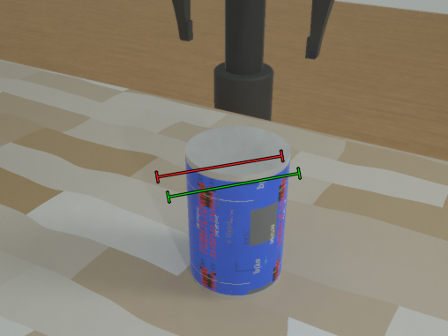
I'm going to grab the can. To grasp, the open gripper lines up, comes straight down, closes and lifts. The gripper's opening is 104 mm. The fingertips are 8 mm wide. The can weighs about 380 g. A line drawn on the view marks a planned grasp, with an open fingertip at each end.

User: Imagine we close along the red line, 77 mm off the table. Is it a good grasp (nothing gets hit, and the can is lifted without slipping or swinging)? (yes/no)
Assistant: no
